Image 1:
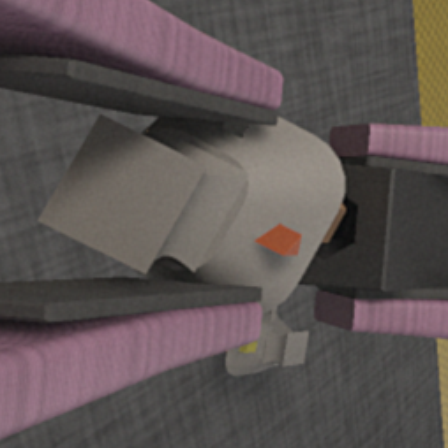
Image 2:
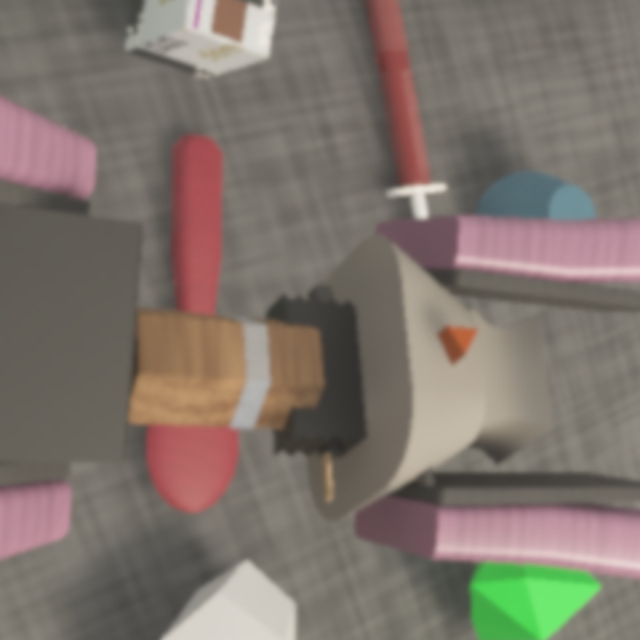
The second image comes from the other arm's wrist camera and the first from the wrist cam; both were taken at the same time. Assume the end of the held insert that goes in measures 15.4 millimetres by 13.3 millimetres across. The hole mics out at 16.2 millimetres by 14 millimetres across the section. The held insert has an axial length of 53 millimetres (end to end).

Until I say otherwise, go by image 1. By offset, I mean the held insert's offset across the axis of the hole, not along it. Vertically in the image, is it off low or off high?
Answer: High
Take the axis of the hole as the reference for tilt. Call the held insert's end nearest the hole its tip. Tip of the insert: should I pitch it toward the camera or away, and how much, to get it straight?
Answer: Toward, 8°
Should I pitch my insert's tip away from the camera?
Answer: No.
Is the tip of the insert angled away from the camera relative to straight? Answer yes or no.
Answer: yes
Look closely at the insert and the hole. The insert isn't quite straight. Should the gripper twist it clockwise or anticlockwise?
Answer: anticlockwise
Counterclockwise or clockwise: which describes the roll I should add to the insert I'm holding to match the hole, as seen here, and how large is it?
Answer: Counterclockwise, 23°.
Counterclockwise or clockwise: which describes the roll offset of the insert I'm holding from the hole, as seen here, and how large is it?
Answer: Clockwise, 23°.
